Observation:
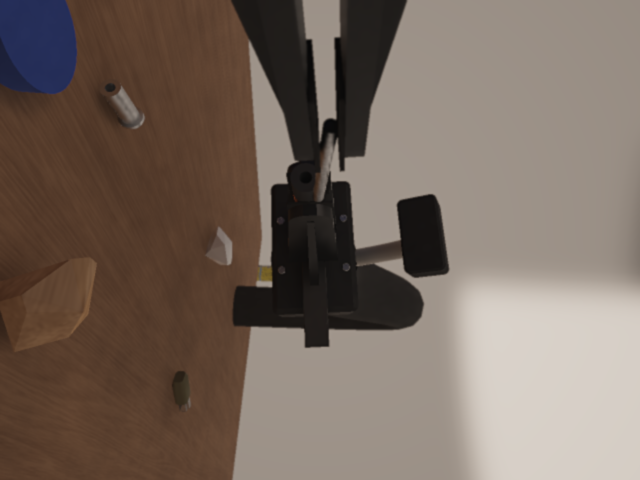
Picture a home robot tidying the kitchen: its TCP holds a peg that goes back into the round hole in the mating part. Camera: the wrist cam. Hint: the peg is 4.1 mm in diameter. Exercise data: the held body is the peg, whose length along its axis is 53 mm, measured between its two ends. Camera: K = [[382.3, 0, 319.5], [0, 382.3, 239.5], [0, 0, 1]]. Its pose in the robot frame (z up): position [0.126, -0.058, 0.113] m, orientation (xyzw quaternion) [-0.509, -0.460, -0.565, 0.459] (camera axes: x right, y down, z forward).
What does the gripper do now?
Tilt the peg's back end 3° left, pivoting on its tip. Shift the peg 4.3 mm left and 8.9 mm away from the camera. Then slide it straight in.
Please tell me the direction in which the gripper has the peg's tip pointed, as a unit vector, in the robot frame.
[0.36, 0.93, 0.01]
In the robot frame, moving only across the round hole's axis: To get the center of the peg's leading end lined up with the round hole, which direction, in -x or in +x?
-x
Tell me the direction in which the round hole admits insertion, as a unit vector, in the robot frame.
[0.35, 0.93, 0.07]
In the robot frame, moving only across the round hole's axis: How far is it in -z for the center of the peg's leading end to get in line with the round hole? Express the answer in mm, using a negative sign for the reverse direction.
5.0
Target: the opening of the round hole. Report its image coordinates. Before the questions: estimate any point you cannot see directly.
(305, 177)
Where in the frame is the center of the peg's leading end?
(318, 196)
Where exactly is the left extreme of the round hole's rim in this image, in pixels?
(299, 177)
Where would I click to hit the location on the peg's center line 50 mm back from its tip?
(330, 131)
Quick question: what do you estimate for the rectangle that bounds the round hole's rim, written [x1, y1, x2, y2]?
[299, 171, 312, 183]
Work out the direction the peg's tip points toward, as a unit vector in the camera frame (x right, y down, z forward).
[-0.06, 0.21, 0.98]
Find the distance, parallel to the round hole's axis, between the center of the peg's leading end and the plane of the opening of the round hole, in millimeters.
3.2 mm
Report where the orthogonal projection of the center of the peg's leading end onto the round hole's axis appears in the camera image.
(305, 174)
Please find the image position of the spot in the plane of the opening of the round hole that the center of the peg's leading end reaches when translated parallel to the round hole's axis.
(318, 199)
